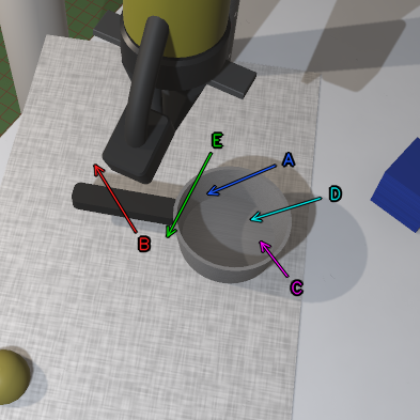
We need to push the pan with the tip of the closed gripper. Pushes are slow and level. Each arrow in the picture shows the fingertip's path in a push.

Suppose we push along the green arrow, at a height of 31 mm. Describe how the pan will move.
It slides, and turns counterclockwise by about 30° (seen from above).
